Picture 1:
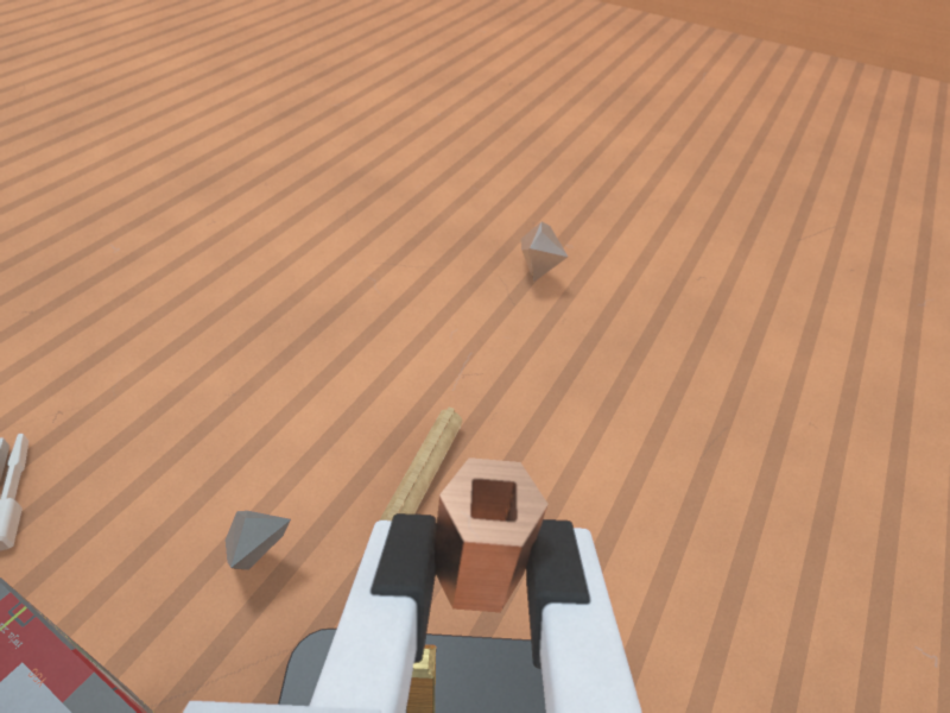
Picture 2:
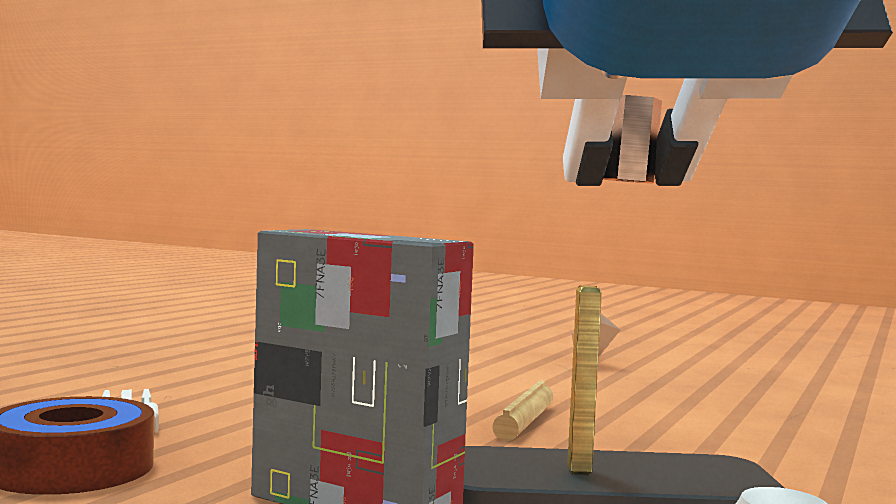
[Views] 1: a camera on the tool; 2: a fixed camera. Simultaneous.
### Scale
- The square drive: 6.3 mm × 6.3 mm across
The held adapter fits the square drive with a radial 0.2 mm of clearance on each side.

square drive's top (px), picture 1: (419, 658)
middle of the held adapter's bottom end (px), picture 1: (477, 571)
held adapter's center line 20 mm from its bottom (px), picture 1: (491, 512)
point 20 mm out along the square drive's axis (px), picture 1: (417, 620)
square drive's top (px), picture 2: (589, 286)
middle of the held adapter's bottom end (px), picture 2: (626, 181)
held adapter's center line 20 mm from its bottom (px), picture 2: (633, 110)
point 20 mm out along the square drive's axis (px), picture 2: (592, 215)
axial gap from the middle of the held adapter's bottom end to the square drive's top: 30.0 mm
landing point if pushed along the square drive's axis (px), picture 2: (620, 285)
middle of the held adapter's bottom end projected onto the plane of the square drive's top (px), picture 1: (469, 635)
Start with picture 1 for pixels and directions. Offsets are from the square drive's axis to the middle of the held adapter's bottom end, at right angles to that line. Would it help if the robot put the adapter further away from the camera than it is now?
No
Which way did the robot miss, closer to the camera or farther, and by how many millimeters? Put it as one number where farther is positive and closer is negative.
+4.8 mm
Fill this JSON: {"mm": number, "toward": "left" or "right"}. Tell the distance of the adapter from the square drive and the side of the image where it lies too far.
{"mm": 10.0, "toward": "right"}
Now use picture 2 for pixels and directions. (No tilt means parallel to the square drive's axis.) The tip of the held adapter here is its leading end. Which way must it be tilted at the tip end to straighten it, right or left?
right
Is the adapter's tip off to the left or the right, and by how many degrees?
The left, 2°
